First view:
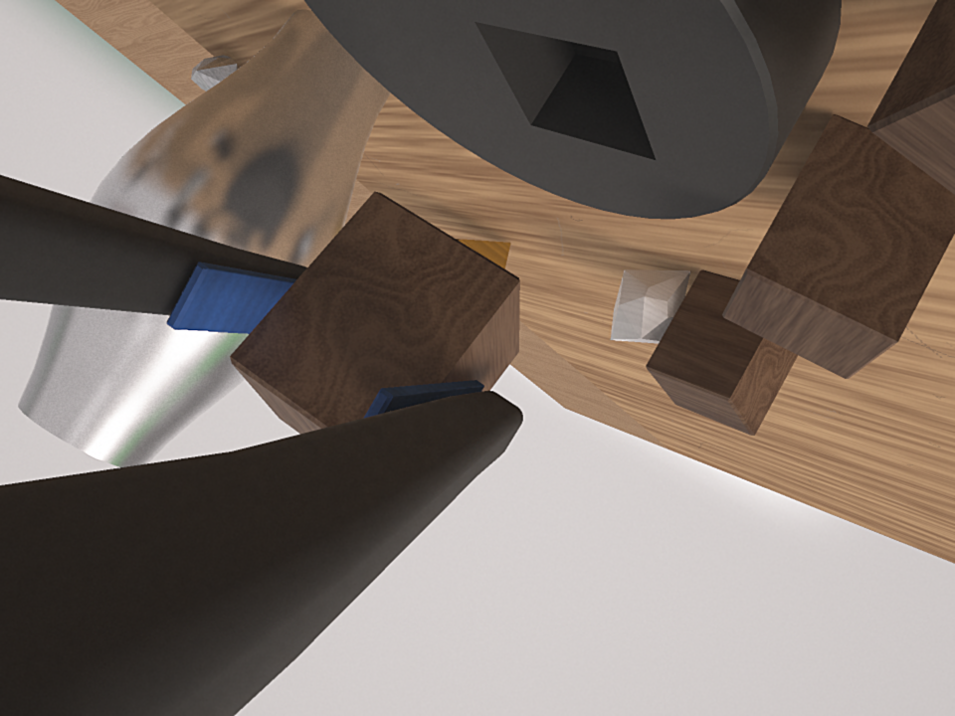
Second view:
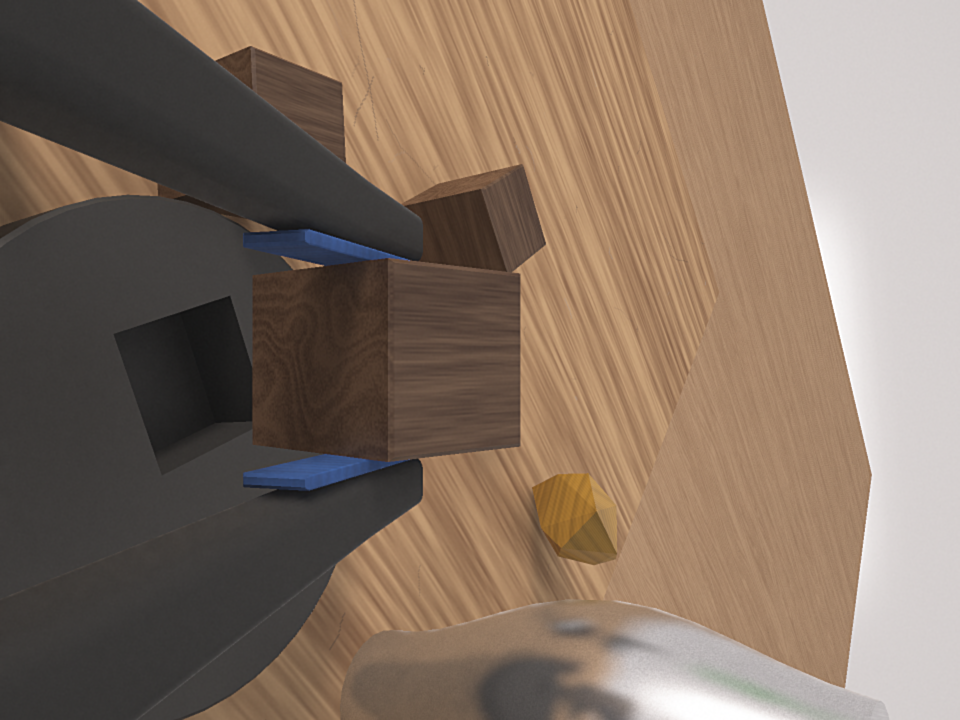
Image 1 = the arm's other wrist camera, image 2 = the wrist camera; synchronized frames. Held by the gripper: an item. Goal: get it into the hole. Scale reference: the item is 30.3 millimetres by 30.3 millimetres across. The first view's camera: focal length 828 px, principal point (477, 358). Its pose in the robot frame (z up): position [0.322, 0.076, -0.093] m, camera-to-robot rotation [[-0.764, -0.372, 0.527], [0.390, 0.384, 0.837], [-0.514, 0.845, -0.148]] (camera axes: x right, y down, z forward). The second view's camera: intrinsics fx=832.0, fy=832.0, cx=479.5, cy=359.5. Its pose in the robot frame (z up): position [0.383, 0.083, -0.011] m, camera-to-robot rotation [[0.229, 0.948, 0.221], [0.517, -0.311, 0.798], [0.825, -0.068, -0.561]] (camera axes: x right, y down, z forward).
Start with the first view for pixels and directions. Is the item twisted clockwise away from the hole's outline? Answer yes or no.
Yes
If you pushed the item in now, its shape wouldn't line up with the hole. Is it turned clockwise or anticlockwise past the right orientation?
It's turned clockwise past it.
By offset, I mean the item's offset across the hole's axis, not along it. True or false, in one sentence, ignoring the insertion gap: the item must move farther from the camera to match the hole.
True, it must move farther from the camera.
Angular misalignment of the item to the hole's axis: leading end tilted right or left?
right
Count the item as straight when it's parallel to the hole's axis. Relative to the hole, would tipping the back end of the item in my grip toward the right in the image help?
Yes
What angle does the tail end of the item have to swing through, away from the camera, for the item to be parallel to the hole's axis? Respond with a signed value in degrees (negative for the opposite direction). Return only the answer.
7
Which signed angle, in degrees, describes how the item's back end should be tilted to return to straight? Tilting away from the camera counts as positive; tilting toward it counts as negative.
+7°
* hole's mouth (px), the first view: (568, 93)
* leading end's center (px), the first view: (454, 274)
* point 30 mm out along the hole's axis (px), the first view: (491, 216)
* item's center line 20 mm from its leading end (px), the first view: (387, 356)
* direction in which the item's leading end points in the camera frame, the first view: [0.58, -0.76, 0.28]
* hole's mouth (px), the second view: (197, 381)
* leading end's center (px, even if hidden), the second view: (319, 359)
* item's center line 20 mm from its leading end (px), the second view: (387, 359)
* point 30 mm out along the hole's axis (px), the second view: (288, 373)
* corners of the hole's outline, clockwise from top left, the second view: (113, 333), (230, 295), (268, 420), (161, 475)
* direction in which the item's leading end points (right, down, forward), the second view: [-0.73, 0.00, 0.68]
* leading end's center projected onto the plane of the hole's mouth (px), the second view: (175, 373)
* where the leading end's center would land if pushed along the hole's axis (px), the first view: (575, 80)
